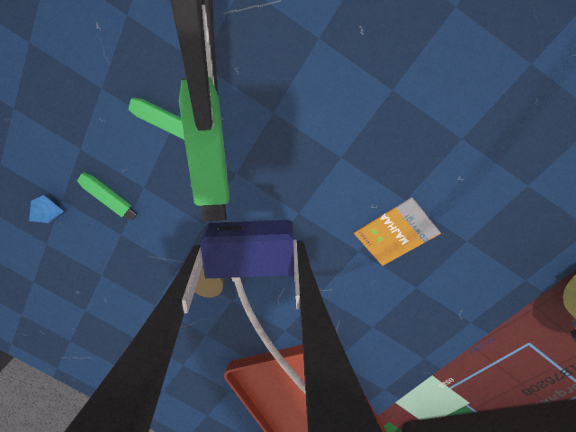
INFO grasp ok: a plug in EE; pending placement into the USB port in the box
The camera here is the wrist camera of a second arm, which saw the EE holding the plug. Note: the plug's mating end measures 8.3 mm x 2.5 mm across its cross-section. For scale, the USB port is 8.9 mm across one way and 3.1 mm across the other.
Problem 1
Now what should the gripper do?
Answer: Move the plug 5.0 mm right. Then slide it straight in.
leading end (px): [214, 219]
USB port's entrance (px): [230, 228]
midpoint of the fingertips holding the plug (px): [208, 124]
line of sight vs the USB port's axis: 62°
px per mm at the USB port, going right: 2.9
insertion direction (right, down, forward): [0.04, 0.89, 0.45]
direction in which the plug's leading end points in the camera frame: [0.04, 0.89, 0.45]
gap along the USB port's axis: 4.2 mm
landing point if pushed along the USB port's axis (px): [216, 230]
